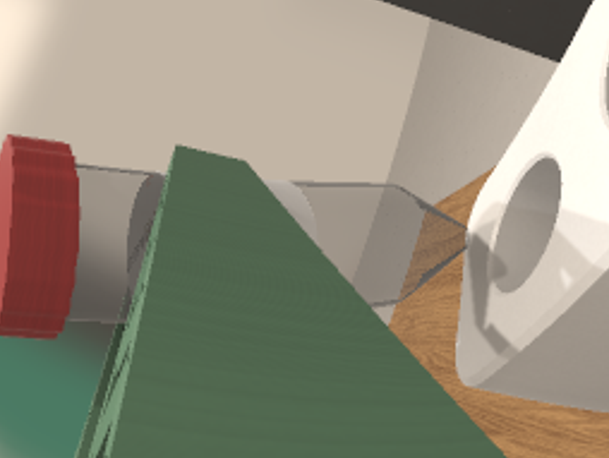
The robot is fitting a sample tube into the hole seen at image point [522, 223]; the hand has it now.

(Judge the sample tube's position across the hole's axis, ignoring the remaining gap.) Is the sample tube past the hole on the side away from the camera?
Yes
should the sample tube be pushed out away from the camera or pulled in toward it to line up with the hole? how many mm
pulled in toward the camera, 24.5 mm
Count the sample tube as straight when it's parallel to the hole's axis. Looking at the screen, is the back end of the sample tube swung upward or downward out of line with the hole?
downward
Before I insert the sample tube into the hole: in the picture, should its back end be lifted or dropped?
Lifted
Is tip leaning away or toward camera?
away
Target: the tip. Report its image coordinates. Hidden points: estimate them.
[459, 238]
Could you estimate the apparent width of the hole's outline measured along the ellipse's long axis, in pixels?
143
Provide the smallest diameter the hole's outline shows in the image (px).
54
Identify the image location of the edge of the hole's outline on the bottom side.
[497, 290]
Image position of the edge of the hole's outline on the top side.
[543, 156]
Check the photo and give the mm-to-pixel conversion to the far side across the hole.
2.1
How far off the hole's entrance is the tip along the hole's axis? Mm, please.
2.8 mm
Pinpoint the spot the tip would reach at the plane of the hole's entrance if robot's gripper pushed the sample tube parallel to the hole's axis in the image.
[470, 241]
